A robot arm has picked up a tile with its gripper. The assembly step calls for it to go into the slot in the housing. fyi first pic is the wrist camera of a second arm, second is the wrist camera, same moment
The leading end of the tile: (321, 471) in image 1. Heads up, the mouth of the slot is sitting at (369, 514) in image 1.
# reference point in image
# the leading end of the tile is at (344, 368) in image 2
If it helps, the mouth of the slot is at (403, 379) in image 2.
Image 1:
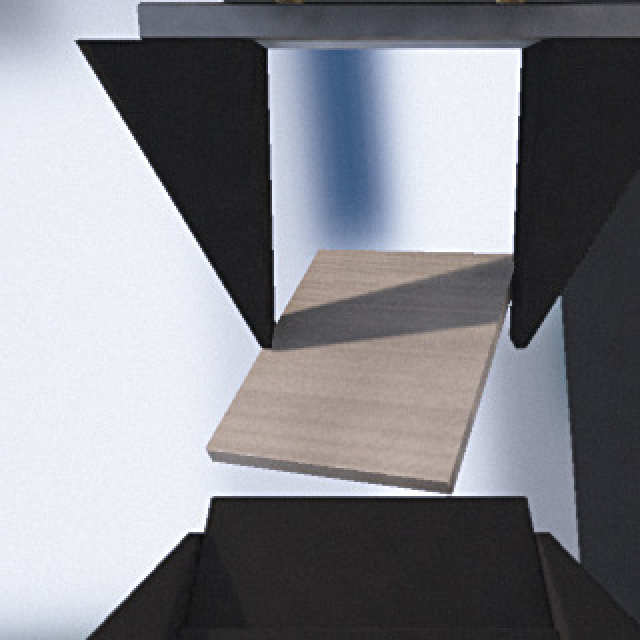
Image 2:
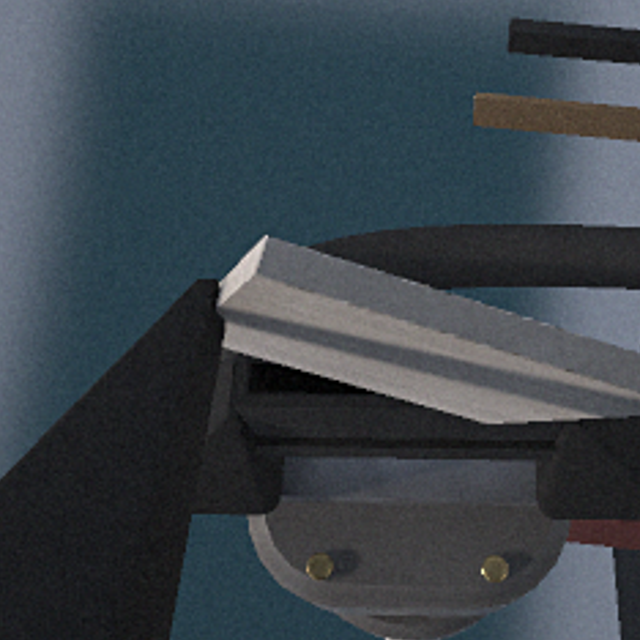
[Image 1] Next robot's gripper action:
Swing the tile's tail end 18° left and 10° to the far side, pivoting on its leading end. Turn it 12° counterclockwise, as seen from its tail end. Shift the tile 8.0 mm right. Then slide it straight in.
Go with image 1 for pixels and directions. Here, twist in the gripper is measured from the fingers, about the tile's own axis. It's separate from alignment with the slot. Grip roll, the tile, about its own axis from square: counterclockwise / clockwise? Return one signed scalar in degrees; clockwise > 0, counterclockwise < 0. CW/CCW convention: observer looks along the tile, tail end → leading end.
13
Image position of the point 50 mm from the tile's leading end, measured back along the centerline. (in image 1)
(405, 281)
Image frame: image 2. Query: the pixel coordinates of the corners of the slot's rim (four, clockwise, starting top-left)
(250, 362), (556, 367), (557, 396), (247, 391)
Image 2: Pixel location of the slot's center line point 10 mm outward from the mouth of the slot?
(401, 362)
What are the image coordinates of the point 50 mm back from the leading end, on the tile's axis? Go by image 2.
(463, 335)
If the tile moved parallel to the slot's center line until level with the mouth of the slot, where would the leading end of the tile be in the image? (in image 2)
(349, 382)
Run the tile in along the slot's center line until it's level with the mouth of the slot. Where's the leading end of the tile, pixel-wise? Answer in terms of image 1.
(319, 511)
